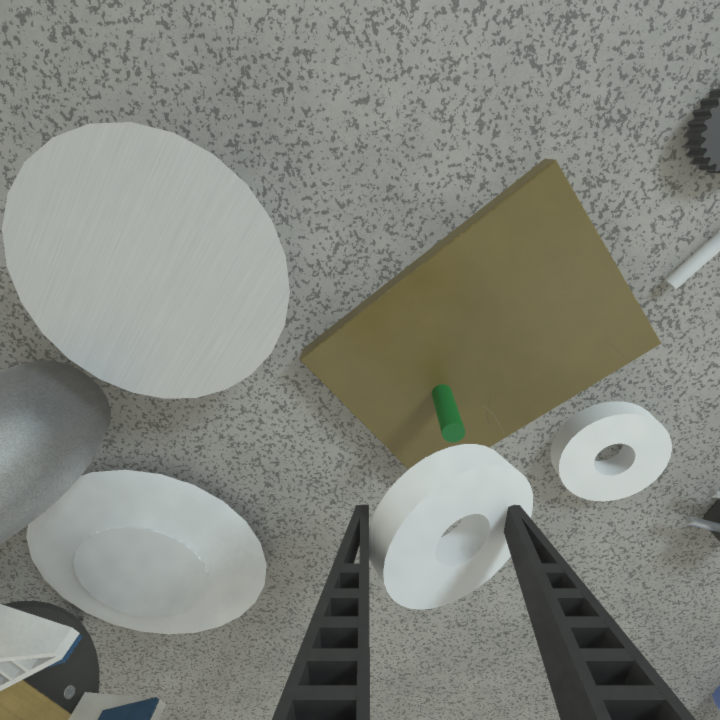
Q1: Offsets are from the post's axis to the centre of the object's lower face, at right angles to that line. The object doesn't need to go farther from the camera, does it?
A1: No, it doesn't.
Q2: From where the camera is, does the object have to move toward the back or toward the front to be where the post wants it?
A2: front
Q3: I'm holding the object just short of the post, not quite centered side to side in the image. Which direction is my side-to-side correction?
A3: Rightward.
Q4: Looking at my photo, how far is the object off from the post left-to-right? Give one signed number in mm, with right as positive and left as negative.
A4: -10 mm
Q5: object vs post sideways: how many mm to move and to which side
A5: 10 mm, right
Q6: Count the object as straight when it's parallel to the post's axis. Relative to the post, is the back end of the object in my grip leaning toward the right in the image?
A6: Yes
